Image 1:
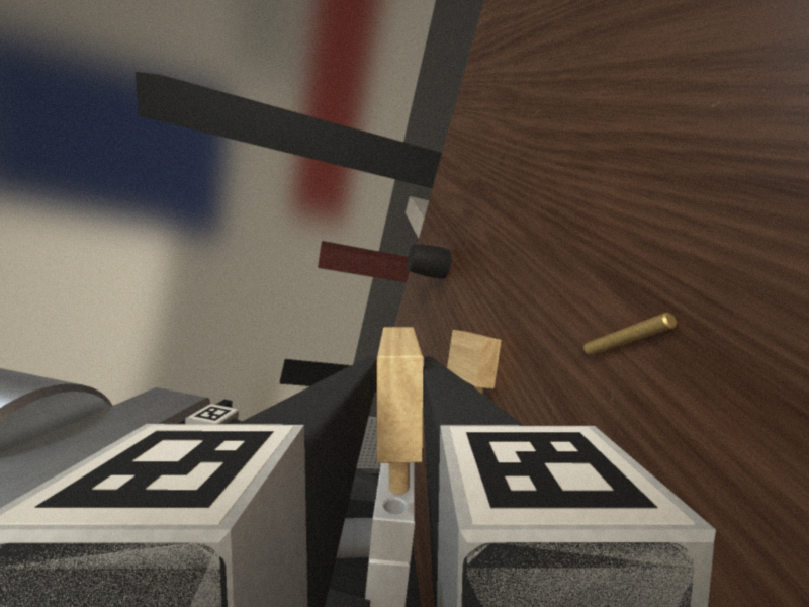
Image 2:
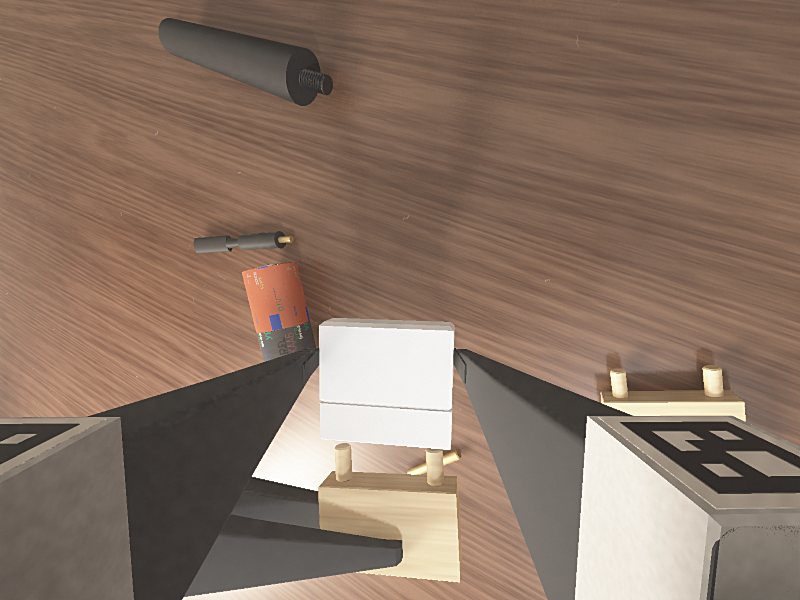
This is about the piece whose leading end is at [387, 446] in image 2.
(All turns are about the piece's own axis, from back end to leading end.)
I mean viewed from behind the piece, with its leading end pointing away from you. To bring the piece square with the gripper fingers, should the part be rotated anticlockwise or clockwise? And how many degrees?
3° clockwise

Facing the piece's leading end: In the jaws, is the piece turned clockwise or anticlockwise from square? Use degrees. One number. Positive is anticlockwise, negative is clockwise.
-3
